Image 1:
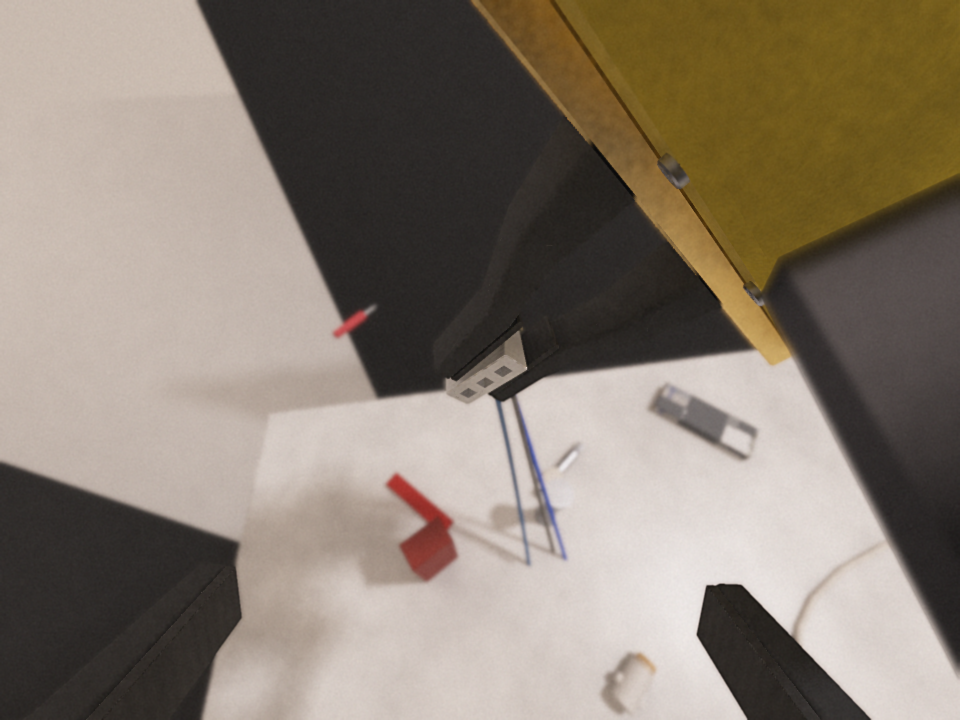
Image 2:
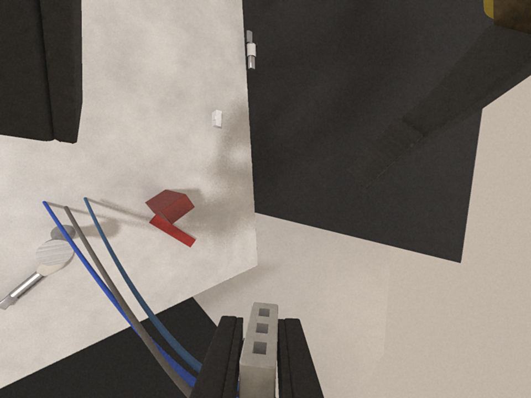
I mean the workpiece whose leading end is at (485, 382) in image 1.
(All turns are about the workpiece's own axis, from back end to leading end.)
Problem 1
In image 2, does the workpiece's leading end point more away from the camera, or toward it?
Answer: Toward
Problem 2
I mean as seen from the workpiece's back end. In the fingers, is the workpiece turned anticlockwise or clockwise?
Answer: Anticlockwise
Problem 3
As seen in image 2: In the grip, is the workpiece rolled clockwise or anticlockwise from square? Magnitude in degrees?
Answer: 5° clockwise
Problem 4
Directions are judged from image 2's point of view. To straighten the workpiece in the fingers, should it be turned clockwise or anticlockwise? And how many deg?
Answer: 5° anticlockwise
